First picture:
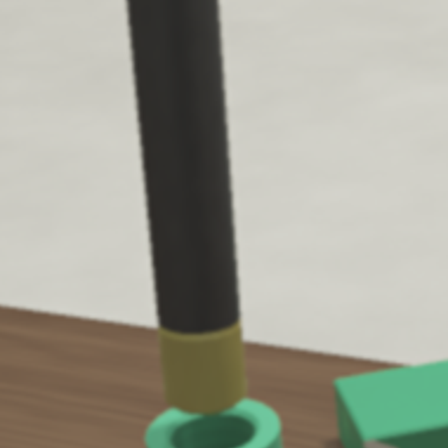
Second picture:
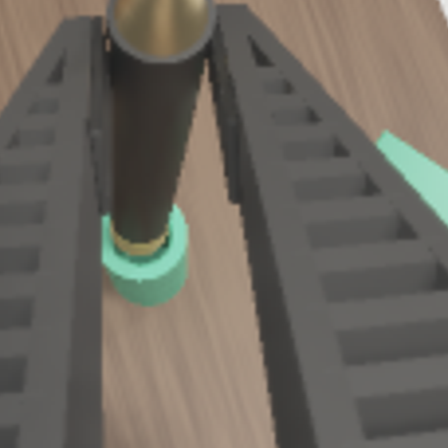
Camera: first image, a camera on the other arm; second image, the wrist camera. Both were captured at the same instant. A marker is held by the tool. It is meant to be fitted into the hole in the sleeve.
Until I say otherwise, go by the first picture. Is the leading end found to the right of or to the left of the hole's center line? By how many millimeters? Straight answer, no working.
left, 0.4 mm
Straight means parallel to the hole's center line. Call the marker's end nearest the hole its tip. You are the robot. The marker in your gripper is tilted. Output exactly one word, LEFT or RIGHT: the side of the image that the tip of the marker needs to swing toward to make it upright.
RIGHT
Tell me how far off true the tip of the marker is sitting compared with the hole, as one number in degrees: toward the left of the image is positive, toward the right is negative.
2.9°
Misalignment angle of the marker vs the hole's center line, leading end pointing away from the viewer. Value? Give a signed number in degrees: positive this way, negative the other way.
-2.8
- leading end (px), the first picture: (205, 399)
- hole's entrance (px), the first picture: (212, 430)
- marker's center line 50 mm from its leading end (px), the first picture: (180, 100)
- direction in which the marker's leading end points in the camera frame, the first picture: [0.04, 0.87, 0.49]
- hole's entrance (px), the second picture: (141, 234)
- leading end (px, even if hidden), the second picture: (138, 228)
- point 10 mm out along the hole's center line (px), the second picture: (139, 226)
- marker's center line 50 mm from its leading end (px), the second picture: (144, 174)
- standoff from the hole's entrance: 6.0 mm
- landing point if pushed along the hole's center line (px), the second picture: (139, 233)
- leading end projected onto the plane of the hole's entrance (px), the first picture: (210, 430)
